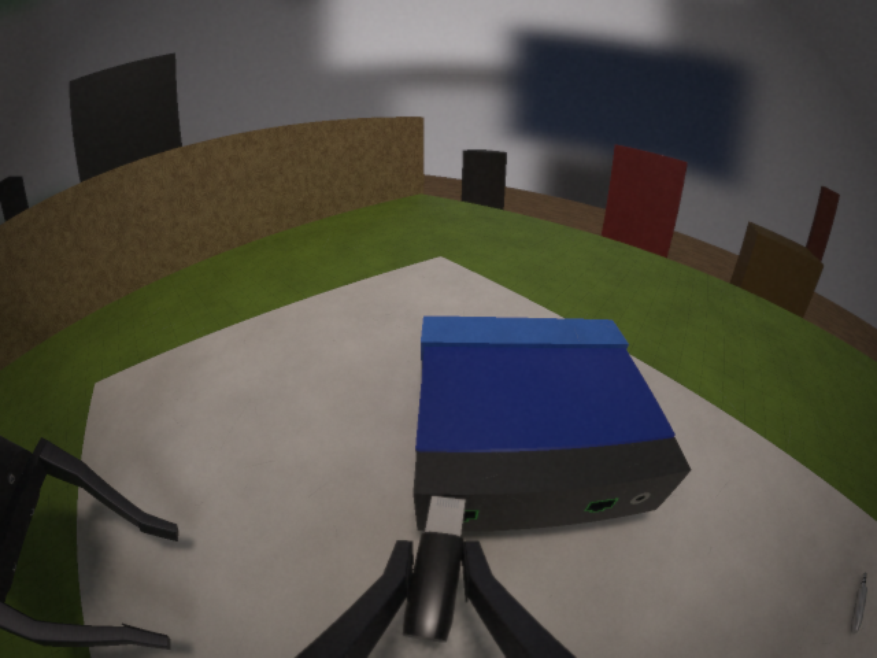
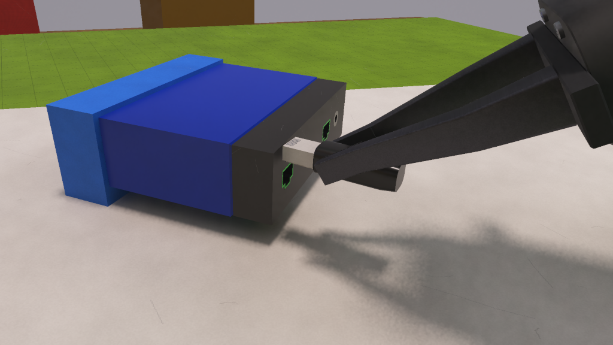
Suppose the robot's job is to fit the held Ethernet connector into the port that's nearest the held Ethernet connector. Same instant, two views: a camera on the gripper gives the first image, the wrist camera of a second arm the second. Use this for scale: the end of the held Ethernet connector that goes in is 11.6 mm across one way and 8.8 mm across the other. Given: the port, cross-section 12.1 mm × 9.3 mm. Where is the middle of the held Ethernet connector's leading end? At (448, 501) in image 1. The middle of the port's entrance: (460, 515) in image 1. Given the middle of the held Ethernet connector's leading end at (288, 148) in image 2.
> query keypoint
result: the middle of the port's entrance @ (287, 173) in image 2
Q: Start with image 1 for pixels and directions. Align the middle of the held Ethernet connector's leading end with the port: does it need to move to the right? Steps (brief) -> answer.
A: Tip at (448, 501), port at (460, 515)
Gap along the axis ≈ 1.8 mm
Pushed straight in, it lands at (448, 497)
Its miss has a component of 11.9 px to the left
Scale that way ≈ 2.67 px/mm
Offset = 11.9 / 2.67 = 4.5 mm
Final answer: yes
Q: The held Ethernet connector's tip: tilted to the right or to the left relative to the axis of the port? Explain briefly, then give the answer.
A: Tip at (448, 501)
30 mm back along its center line: (435, 580)
If it were straight, that would be at (447, 581)
The difference has a component of 12.2 px to the left
At about 3.24 px/mm, that's 12.2 / 3.24 = 3.8 mm
Its rear end leans asin(3.8 / 30) = 7° that way, so its tip points to the right
Final answer: right
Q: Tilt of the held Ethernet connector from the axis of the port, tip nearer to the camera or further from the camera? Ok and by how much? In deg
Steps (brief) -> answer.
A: Tip at (448, 501)
30 mm back along its center line: (435, 580)
If it were straight, that would be at (447, 581)
The difference has a component of 0.4 px nearer to the camera
At about 0.74 px/mm, that's 0.4 / 0.74 = 0.5 mm
Its rear end leans asin(0.5 / 30) = 1° that way, so its tip points further from the camera
Final answer: further, 1°
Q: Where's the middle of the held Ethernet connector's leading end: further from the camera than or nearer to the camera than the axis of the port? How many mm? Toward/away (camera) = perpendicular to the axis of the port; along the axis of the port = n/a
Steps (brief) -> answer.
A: Image 1: tip at (448, 501), port at (460, 515)
Image 2: tip at (288, 148), port at (287, 173)
Let g be the gap along the axis, d the offset away from image 1's camera, and s the offset to the right in image 1
s ≈ -4.5 mm
In image 1 it looks -5.0 mm out along the axis: 0.9 g + 0.43 d + 0.01 s = -5.0
In image 2 it looks -10.8 mm across the axis (down is positive): 0.85 d - 0.52 s = -10.8
Solving: g = 1.9 mm, d = -15.5 mm
Final answer: nearer, 15.5 mm
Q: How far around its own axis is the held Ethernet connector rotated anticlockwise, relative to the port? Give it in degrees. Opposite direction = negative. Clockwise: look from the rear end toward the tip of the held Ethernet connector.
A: 0
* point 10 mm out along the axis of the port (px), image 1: (460, 537)
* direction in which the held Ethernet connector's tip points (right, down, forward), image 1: [0.15, -0.54, 0.83]
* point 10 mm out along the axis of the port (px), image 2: (308, 177)
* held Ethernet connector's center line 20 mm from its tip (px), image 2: (330, 158)
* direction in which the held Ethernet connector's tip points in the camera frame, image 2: [-0.89, -0.24, 0.38]
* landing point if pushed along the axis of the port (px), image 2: (284, 147)
